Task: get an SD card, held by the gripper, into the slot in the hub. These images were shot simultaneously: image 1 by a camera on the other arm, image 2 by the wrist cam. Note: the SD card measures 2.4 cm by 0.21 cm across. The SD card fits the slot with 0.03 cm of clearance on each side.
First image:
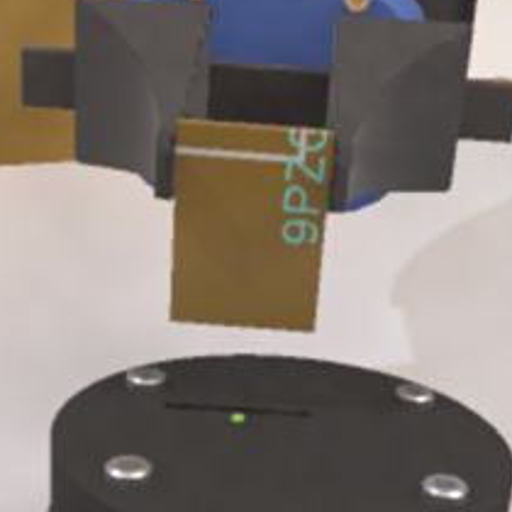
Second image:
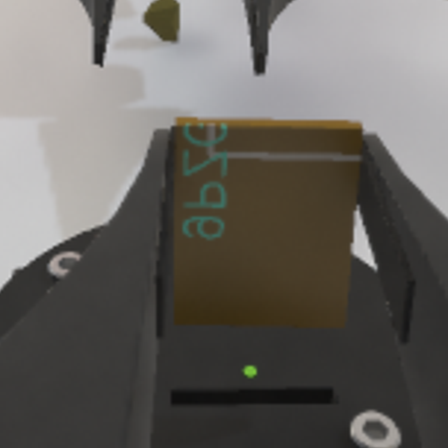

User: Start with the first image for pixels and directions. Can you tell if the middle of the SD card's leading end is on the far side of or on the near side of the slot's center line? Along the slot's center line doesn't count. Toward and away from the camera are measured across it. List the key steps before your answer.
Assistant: The first image: bottom at (242, 325), slot at (238, 408)
The second image: bottom at (258, 322), slot at (252, 396)
Let g be the gap along the axis, d the offset away from the first image's camera, and s the offset to the right in the first image
s ≈ -0.3 mm
In the first image it looks 13.7 mm out along the axis: 0.92 g + 0.39 d = 13.7
In the second image it looks 9.5 mm out along the axis: 0.69 g - 0.72 d - 0.08 s = 9.5
Solving: g = 14.6 mm, d = 0.8 mm
Answer: far side

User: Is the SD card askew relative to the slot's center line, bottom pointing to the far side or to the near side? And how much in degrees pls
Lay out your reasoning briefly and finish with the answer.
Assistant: If it were straight, the SD card would be seen about 71° from end-on
It's seen about 71° from end-on
Its upper end leans 71 - 71 = 0°
Answer: 0 deg

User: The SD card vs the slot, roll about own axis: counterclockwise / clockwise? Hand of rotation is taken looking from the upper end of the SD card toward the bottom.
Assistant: clockwise

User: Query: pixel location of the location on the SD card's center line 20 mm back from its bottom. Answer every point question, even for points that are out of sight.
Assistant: (250, 204)

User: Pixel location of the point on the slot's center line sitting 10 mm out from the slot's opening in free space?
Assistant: (242, 353)

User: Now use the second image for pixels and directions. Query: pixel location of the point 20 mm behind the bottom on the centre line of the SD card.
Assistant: (264, 201)

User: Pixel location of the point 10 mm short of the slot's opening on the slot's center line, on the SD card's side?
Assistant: (255, 342)

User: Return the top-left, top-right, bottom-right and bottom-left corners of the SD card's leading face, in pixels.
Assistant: (174, 314), (342, 318), (344, 329), (174, 325)

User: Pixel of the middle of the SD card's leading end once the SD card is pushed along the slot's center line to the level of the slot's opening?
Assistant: (255, 400)

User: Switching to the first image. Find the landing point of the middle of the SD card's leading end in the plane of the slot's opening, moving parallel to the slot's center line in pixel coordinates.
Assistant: (236, 406)
